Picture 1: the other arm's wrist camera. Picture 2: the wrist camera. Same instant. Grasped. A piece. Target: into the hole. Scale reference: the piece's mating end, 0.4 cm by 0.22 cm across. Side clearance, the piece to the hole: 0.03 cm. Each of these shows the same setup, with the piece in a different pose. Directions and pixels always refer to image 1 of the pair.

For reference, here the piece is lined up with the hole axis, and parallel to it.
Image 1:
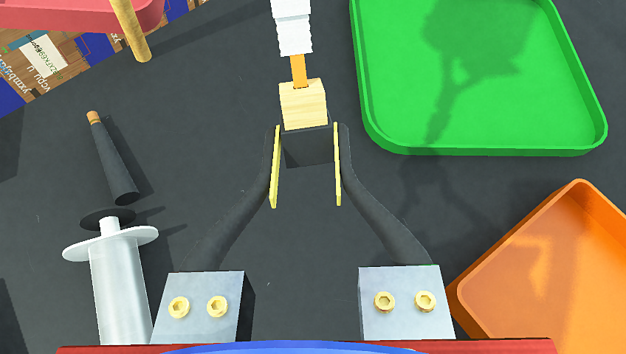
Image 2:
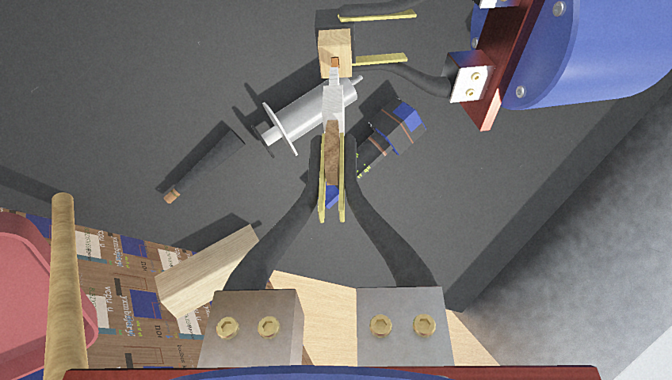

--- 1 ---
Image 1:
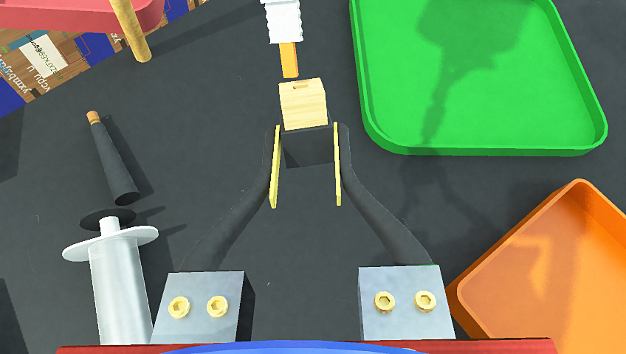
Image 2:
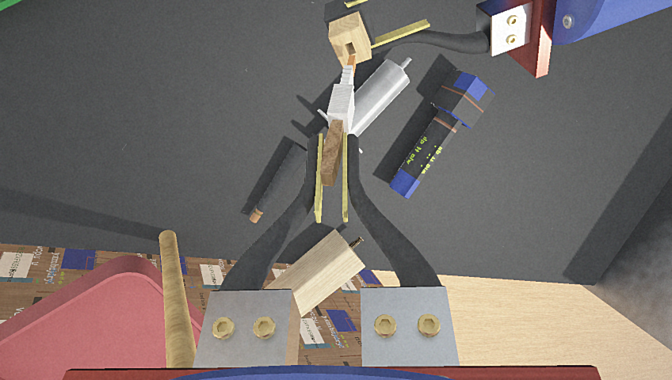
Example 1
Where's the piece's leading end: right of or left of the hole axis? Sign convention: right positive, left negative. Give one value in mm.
-2.4
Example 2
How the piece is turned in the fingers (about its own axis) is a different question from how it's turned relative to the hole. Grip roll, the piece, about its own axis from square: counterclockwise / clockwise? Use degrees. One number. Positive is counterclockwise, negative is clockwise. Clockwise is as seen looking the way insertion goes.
0.1
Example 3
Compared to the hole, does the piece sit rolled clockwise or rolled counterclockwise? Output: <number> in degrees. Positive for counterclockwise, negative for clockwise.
-18.3
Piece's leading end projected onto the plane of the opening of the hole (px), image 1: x=292, y=87

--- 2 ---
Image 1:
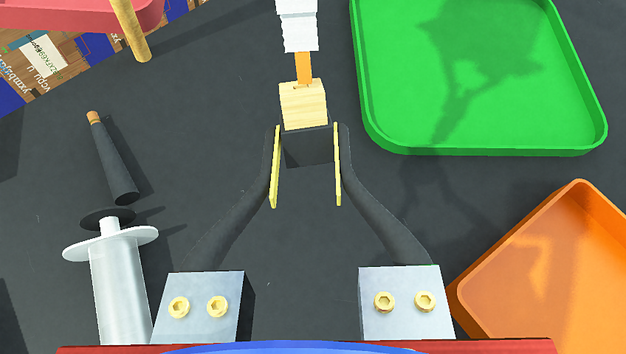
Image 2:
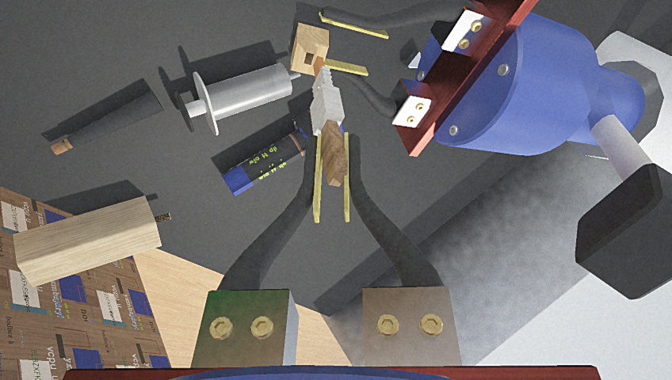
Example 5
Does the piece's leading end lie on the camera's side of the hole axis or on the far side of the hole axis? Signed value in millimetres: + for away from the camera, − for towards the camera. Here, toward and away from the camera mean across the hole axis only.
-3.0
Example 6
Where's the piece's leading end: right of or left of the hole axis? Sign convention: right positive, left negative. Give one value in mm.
1.4
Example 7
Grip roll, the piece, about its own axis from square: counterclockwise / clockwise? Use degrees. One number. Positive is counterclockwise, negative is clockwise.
-28.3
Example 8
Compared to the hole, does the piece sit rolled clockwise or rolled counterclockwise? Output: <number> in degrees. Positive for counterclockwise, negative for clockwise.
-8.1
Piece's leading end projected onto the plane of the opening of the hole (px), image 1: x=306, y=89

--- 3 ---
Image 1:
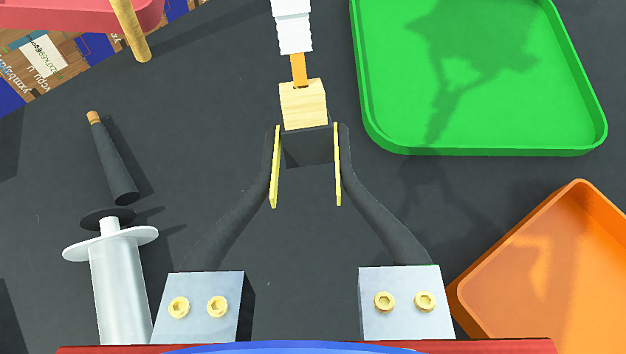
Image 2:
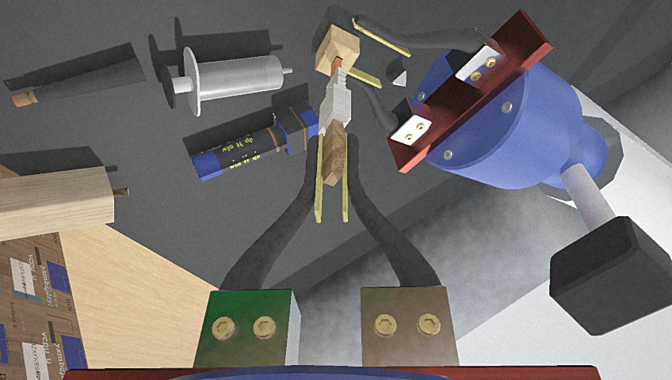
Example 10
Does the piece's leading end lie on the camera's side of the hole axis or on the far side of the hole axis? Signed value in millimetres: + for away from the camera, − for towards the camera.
0.2
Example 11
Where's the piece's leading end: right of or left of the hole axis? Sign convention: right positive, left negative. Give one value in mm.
0.1
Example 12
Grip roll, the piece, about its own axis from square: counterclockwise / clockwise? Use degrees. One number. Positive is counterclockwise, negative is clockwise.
-31.9
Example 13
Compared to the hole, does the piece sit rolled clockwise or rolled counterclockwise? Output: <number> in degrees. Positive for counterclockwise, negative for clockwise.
0.0
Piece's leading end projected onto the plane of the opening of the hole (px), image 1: x=301, y=86

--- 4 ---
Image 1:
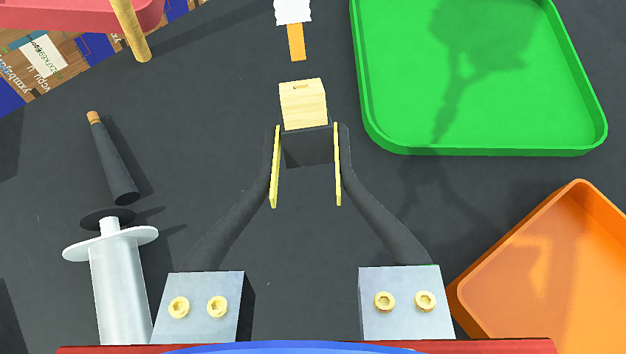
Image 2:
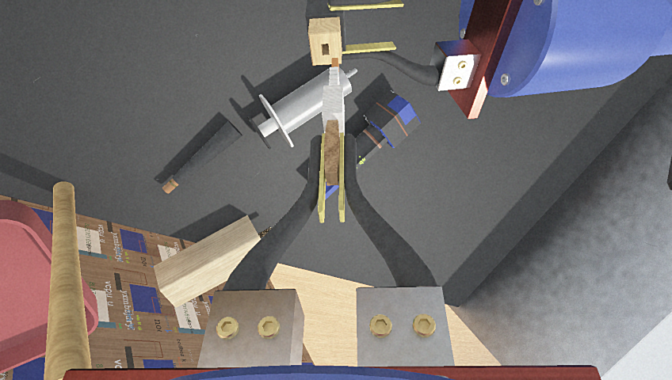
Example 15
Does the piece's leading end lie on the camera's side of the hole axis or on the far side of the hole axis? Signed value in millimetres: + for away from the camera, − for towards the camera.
-3.9
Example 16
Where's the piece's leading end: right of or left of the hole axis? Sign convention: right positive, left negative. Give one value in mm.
0.4
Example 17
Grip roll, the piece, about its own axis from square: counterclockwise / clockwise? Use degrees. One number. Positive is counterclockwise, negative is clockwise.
0.0
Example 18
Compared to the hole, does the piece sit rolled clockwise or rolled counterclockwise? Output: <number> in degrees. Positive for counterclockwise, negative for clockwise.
0.0
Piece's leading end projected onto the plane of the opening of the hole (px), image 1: x=302, y=91

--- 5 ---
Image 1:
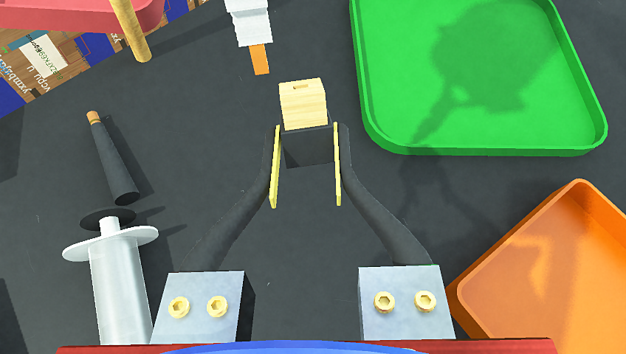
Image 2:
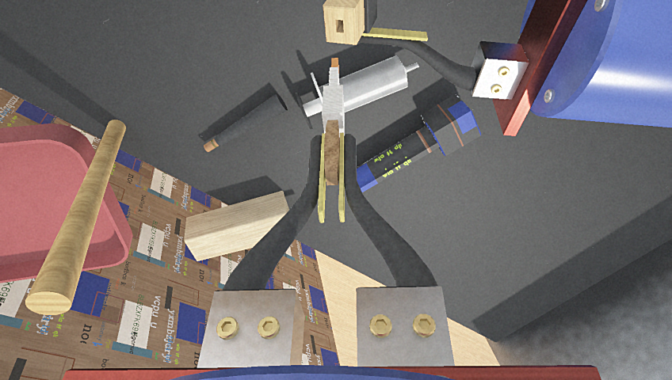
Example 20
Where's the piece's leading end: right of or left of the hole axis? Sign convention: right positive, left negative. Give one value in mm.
-10.6
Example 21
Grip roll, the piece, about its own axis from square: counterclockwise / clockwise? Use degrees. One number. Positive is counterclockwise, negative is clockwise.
0.0
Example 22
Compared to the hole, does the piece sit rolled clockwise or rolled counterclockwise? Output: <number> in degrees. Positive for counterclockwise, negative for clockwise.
0.0
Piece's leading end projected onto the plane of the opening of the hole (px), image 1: x=265, y=90
